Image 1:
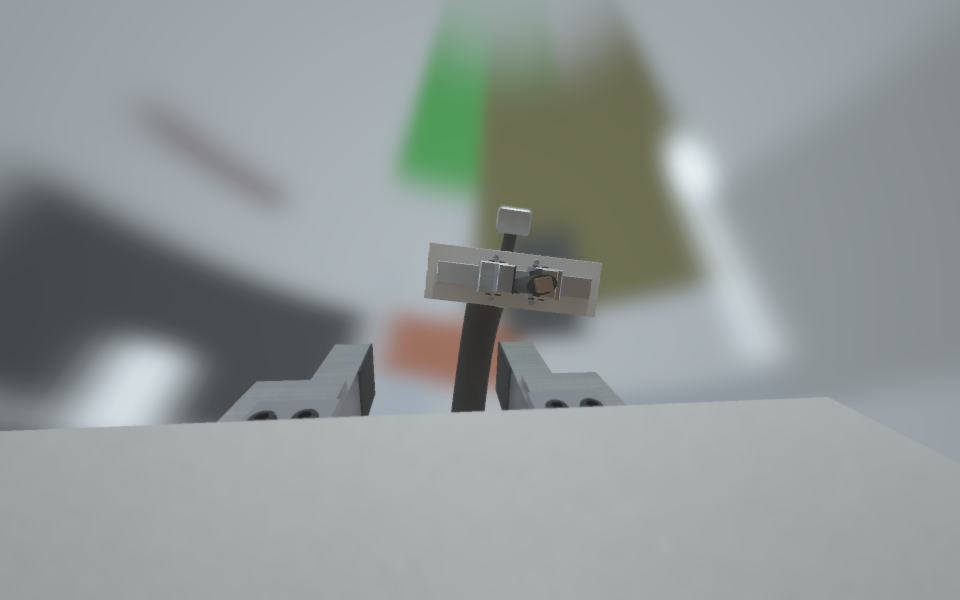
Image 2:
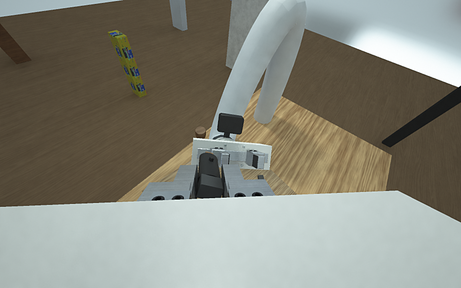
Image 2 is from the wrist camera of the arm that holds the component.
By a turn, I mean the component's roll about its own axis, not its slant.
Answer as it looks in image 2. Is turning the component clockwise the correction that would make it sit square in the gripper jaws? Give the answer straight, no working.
No
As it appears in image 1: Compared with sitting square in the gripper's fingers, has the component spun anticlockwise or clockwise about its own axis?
Anticlockwise
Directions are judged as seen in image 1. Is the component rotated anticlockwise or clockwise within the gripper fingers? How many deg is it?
Anticlockwise, 17°
